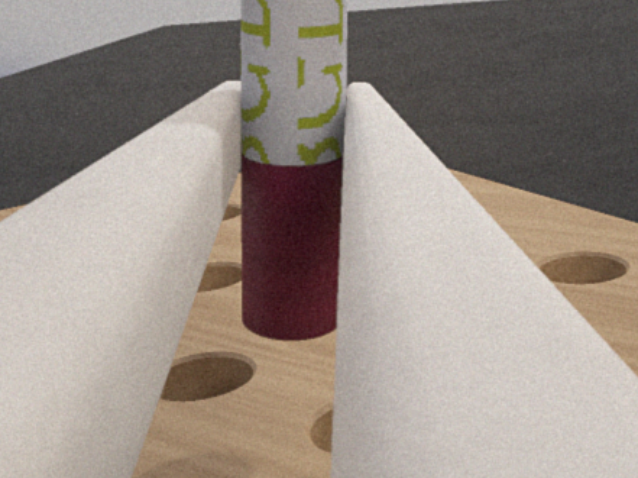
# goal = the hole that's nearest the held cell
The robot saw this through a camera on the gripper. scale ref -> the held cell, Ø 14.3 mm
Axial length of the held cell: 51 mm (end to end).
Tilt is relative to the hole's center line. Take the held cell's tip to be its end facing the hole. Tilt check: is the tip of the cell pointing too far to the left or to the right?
left
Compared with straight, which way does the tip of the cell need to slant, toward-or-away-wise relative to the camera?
Toward the camera
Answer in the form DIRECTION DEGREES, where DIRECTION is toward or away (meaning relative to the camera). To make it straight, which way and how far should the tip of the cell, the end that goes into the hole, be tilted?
toward 3.8
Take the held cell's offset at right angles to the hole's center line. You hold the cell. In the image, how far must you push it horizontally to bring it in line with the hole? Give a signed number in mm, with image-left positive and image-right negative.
-9 mm
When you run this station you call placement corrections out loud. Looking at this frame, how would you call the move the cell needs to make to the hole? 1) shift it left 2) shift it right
2
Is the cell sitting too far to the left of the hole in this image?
Yes
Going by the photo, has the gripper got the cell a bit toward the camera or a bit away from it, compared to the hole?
A bit away from the camera, 4 mm.
